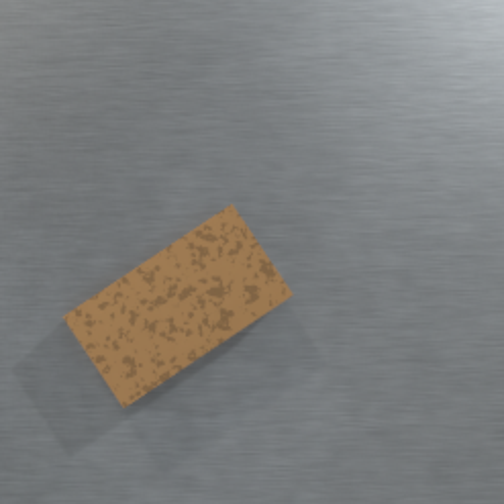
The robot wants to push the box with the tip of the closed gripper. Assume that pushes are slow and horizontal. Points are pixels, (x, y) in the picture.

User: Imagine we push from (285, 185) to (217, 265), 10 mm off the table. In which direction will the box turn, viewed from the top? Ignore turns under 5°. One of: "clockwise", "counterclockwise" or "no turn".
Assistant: no turn
